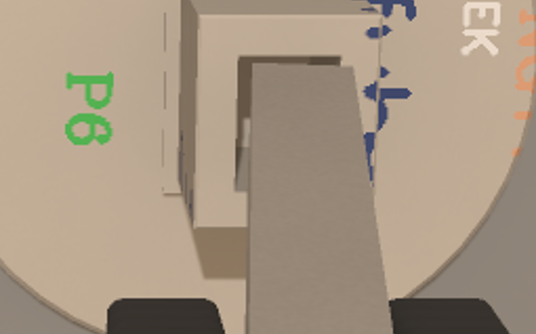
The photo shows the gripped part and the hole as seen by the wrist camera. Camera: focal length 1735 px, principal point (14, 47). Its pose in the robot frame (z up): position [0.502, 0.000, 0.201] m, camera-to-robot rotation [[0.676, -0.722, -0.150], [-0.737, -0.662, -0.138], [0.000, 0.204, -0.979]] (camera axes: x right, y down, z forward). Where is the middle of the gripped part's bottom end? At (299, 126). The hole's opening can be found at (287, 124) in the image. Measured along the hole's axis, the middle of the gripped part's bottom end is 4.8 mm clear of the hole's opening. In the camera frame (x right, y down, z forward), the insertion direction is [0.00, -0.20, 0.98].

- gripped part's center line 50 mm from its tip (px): (310, 319)
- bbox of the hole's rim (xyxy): [234, 55, 341, 192]
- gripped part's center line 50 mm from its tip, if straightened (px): (384, 258)
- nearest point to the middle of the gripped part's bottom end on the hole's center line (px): (293, 134)
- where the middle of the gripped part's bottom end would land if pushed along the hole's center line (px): (293, 117)
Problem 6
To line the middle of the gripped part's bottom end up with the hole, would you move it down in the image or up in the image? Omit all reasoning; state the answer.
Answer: down
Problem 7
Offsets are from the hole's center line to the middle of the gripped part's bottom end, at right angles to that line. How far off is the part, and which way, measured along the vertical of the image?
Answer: 1 mm toward the top
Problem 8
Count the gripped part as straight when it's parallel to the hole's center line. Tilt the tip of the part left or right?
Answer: Left
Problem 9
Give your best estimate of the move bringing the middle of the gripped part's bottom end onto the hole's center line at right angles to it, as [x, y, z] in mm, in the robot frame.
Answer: [-1.1, -0.1, 0.0]
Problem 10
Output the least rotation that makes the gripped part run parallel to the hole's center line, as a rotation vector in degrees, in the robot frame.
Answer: [1, 11, 0]
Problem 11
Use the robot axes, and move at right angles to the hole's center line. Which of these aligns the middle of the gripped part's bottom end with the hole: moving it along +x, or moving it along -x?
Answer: -x
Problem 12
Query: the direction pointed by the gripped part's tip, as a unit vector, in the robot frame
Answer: [0.18, -0.01, -0.98]
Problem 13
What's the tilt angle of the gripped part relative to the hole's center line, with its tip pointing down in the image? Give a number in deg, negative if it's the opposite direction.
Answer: -7.4
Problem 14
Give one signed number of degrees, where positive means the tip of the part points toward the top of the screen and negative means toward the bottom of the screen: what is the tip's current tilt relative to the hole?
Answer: 7.4
